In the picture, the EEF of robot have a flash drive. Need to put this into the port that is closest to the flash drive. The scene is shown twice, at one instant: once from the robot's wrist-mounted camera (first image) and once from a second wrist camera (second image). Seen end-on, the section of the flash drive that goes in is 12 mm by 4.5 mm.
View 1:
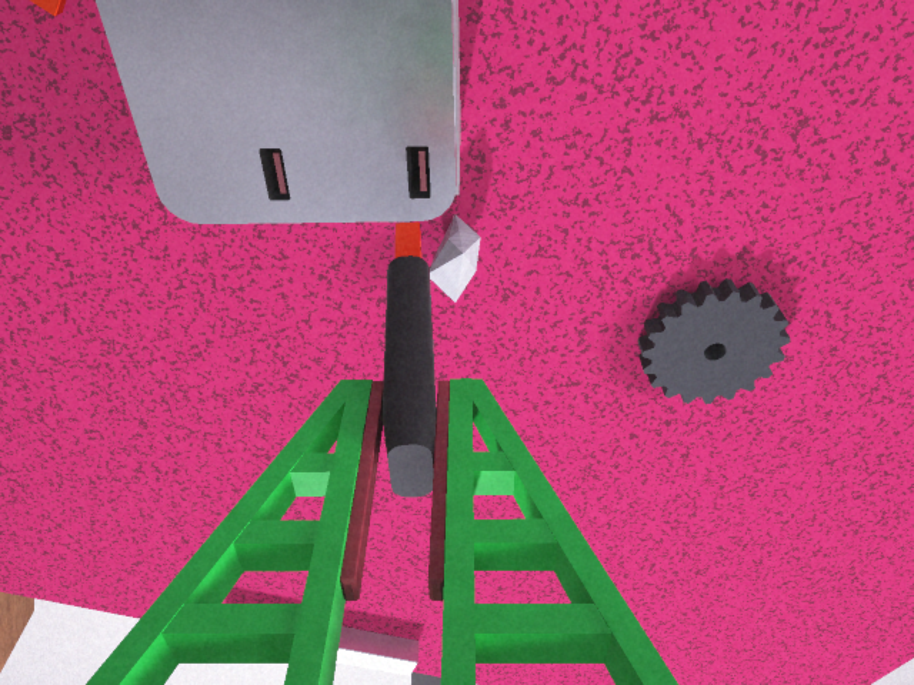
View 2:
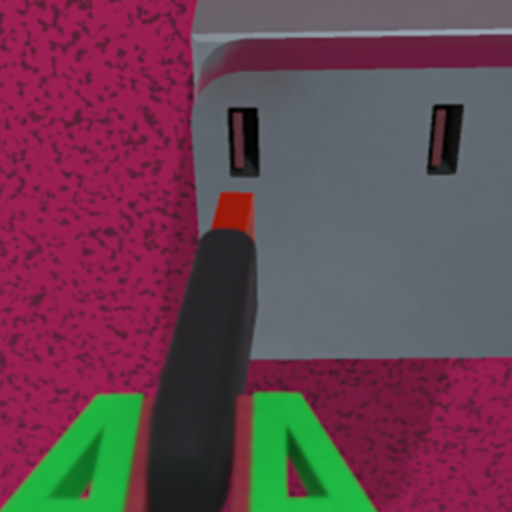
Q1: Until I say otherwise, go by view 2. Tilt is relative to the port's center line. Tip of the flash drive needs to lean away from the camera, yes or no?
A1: No

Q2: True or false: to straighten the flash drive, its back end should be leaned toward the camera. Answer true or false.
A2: false

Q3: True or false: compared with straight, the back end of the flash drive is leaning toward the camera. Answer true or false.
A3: true

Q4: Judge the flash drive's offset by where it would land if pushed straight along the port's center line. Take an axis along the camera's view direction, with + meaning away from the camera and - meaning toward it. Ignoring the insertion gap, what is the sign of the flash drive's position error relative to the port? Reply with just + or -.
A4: -

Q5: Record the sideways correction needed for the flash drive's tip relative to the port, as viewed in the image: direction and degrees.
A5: Left, 4°

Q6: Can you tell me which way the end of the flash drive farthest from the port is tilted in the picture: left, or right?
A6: Left

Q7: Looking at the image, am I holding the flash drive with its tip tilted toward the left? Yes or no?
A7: No
